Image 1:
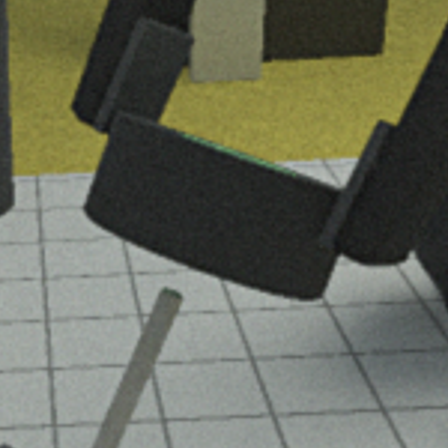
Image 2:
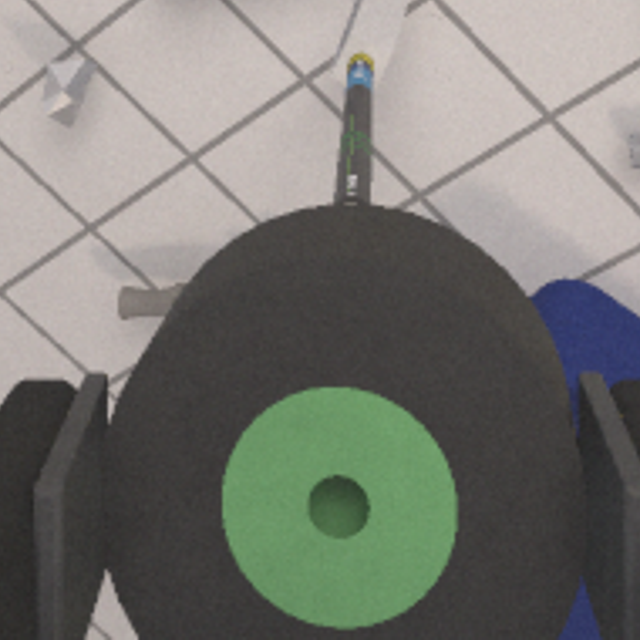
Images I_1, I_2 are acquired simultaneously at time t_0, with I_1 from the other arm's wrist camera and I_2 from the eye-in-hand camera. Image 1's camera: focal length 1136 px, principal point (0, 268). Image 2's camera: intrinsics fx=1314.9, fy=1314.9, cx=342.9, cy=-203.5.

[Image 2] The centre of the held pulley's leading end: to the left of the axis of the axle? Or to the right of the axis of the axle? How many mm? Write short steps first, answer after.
Leading end at (355, 415), axle at (340, 381)
Gap along the axis ≈ 7.2 mm
Pushed straight on, it lands at (356, 381)
Its miss has a component of 16.0 px right
Scale that way ≈ 10.12 px/mm
Offset = 16.0 / 10.12 = 1.6 mm
=> 1.6 mm right

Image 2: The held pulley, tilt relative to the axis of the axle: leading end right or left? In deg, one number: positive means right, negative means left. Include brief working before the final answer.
Leading end at (355, 415)
10 mm back along its center line: (346, 466)
If it were straight, that would be at (353, 469)
The difference has a component of 7.6 px left
At about 11.67 px/mm, that's 7.6 / 11.67 = 0.7 mm
Its back end leans asin(0.7 / 10) = 4° that way, so its leading end points right
=> 4

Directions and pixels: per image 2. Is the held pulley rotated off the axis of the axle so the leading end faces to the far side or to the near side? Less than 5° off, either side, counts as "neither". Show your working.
If it were straight, the held pulley would be seen about 25° from end-on
It's seen about 24° from end-on
Its back end leans 25 - 24 = 1° to the near side, so its leading end points to the far side
=> neither
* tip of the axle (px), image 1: (173, 291)
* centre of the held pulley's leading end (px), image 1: (199, 254)
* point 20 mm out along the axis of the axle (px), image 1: (223, 176)
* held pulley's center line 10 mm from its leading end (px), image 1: (222, 195)
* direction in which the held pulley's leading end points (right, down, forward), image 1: [-0.32, 0.93, 0.19]
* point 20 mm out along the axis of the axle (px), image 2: (334, 485)
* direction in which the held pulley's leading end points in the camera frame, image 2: [0.09, 0.03, 1.00]
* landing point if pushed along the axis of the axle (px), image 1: (181, 296)
